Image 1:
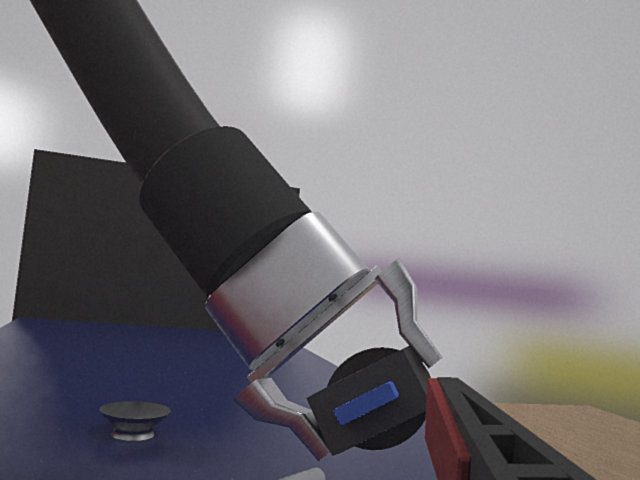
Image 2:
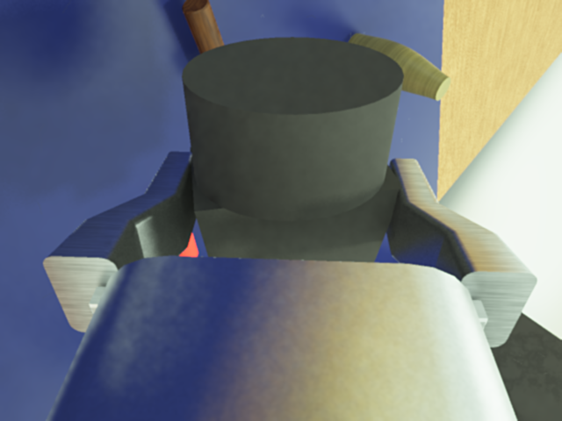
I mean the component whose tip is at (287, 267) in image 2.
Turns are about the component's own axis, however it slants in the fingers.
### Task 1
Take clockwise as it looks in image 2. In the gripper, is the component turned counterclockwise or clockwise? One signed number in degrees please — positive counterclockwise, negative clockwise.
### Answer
13
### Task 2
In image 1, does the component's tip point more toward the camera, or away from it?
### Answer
Toward
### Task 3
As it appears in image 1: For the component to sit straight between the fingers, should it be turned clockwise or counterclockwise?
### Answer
Counterclockwise
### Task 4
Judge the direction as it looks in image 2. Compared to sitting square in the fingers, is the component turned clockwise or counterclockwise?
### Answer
Counterclockwise
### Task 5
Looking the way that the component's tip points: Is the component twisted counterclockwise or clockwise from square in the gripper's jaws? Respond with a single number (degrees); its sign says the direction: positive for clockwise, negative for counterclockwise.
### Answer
-13
